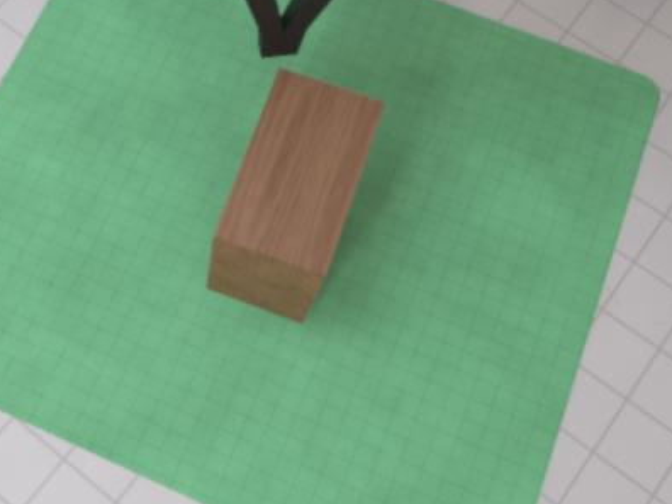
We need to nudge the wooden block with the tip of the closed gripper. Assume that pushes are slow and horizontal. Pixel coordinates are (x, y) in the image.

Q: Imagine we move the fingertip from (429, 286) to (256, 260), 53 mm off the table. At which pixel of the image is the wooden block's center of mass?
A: (291, 199)

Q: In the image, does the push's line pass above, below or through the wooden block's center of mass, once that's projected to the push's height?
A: Below it

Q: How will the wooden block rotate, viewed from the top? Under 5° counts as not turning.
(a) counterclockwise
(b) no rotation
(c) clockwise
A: c
